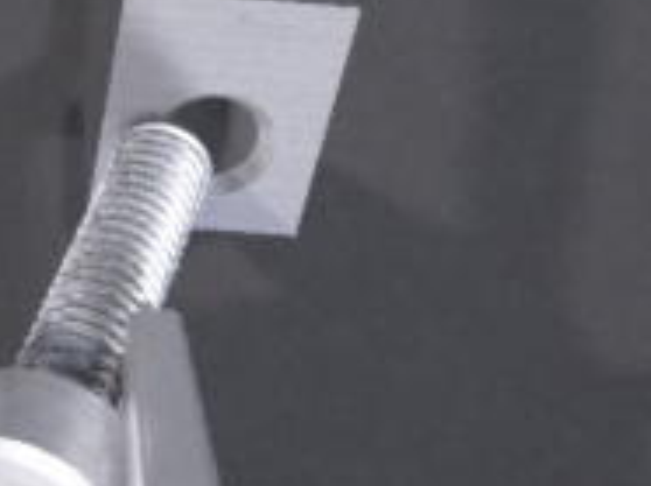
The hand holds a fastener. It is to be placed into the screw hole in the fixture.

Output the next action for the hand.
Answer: Swing the fastener's rear end 20° right, pivoting on its leading end. Move the fastener 5.6 mm right and 2.4 mm to the far side. Then slide it straight in.
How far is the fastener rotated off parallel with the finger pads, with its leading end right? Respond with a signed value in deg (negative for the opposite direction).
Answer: +20
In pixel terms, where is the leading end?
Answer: [165, 158]
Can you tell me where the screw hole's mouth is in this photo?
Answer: [210, 146]
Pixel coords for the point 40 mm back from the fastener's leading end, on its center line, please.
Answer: [57, 411]
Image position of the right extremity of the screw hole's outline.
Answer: [260, 140]
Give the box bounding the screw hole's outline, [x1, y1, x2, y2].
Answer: [159, 106, 260, 185]
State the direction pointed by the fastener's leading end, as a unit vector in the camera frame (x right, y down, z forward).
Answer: [0.33, -0.61, 0.72]
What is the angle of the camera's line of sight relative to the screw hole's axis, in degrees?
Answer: 40°
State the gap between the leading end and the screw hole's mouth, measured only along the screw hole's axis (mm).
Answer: 4.1 mm
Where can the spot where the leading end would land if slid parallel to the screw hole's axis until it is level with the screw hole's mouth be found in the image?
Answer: [163, 137]
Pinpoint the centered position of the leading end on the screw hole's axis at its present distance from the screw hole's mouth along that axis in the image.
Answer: [213, 167]
